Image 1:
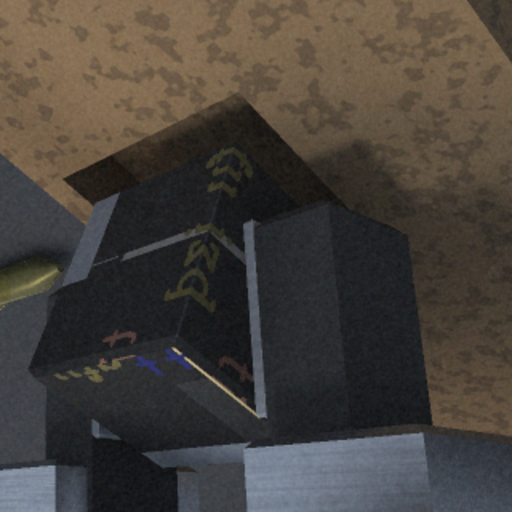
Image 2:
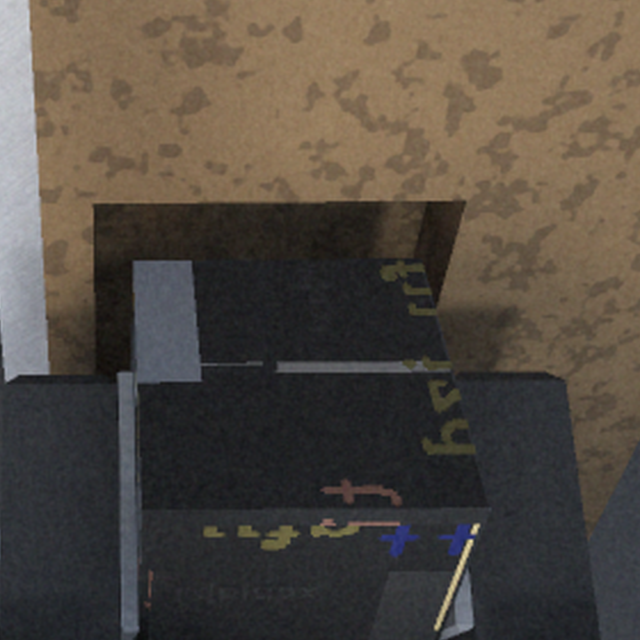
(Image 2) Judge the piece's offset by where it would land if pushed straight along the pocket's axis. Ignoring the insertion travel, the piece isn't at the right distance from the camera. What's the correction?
Bring it closer to the camera.
